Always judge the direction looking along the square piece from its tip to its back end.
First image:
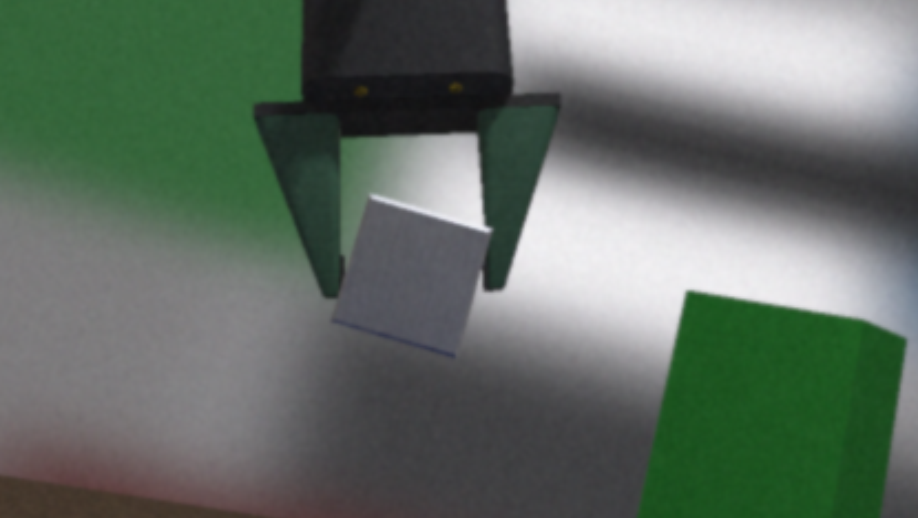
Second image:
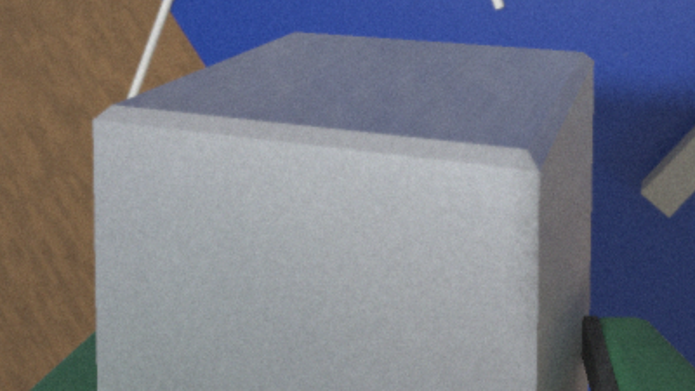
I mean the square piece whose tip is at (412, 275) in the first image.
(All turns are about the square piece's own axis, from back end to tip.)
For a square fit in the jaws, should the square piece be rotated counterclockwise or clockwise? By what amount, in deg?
18 degrees counterclockwise
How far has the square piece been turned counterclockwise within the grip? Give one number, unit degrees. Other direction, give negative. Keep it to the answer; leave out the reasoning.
-18
